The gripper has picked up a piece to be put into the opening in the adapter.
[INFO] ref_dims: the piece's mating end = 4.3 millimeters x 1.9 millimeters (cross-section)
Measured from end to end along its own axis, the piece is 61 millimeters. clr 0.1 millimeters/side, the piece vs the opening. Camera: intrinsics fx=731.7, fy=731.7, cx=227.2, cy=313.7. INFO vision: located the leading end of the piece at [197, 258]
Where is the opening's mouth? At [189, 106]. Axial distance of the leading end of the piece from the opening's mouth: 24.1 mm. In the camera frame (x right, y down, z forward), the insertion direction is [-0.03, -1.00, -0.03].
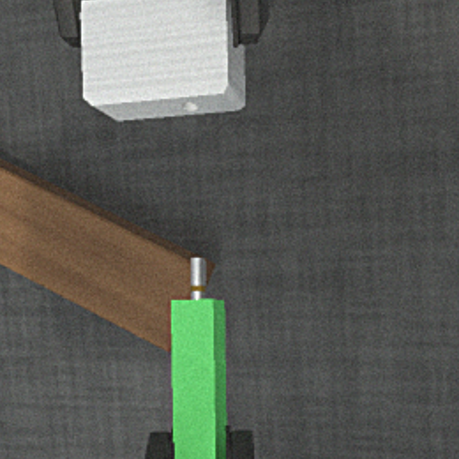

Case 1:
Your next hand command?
Tilt the piece's rear end 2.2° away from the viewer, pivoting on its tip. Shift the piece 0.6 mm to the left and 3.9 mm toward the viewer. Then push it straight in.
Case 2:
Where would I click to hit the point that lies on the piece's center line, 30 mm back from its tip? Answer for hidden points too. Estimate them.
[200, 439]
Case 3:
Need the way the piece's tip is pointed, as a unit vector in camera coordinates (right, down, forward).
[-0.02, -1.00, 0.01]
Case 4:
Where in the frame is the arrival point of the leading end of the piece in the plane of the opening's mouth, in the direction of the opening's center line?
[193, 112]
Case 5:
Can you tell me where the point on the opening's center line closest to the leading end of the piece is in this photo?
[194, 257]
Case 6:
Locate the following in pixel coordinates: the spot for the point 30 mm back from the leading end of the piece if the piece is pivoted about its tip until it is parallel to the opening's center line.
[203, 438]
